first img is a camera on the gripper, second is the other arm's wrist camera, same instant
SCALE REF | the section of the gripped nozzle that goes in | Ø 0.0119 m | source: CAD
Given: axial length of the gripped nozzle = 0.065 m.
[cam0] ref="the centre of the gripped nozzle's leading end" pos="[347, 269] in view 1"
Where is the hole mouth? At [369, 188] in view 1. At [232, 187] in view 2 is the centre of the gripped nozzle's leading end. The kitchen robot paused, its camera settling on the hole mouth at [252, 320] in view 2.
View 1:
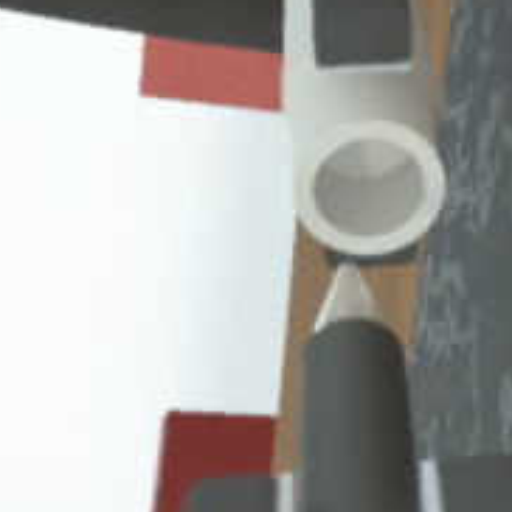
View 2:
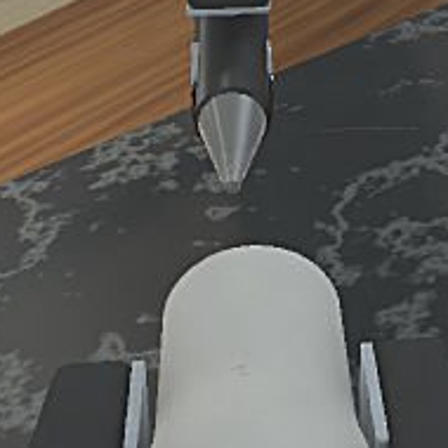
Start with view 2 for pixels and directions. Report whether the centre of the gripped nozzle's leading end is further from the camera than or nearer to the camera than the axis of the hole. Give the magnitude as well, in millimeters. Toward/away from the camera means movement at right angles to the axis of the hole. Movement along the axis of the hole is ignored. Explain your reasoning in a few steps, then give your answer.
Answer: View 2: tip at [232, 187], hole at [252, 320]
View 1: tip at [347, 269], hole at [369, 188]
Let g be the gap along the axis, d the offset away from view 2's camera, and s the offset to the right in view 2
s ≈ -2.5 mm
In view 2 it looks 20.6 mm out along the axis: 0.61 g - 0.79 d - 0.01 s = 20.6
In view 1 it looks -4.0 mm across the axis (right is positive): 1.0 d - 0.04 s = -4.0
Solving: g = 28.4 mm, d = -4.1 mm
Answer: Nearer, 4.1 mm

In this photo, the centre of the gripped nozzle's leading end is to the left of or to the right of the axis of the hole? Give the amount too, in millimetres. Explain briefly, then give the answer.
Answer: Tip at [232, 187], hole at [252, 320]
Gap along the axis ≈ 28.2 mm
Pushed straight in, it lands at [233, 296]
Its miss has a component of 18.3 px to the left
Scale that way ≈ 7.29 px/mm
Offset = 18.3 / 7.29 = 2.5 mm
Answer: Left, 2.5 mm

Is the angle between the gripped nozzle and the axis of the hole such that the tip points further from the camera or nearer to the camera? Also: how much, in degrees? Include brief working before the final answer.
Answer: Tip at [232, 187]
50 mm back along its center line: [233, 51]
If it were straight, that would be at [230, 52]
The difference has a component of 0.8 px nearer to the camera
At about 4.56 px/mm, that's 0.8 / 4.56 = 0.2 mm
Its back end leans asin(0.2 / 50) = 0° that way
Answer: 0°
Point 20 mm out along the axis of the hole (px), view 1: [375, 252]
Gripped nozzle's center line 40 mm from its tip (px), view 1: [357, 453]
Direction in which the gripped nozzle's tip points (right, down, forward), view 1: [-0.12, -0.38, 0.92]
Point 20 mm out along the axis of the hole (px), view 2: [249, 238]
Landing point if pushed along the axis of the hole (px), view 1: [342, 176]

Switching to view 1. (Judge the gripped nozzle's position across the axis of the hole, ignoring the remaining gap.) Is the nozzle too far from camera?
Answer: No

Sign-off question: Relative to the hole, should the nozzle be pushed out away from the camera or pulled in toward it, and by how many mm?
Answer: Out away from the camera, 2.6 mm

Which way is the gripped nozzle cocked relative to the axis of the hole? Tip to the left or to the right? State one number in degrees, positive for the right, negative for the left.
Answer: 0

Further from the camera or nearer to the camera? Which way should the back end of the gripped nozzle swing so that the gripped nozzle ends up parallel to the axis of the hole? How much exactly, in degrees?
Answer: Nearer, 1°
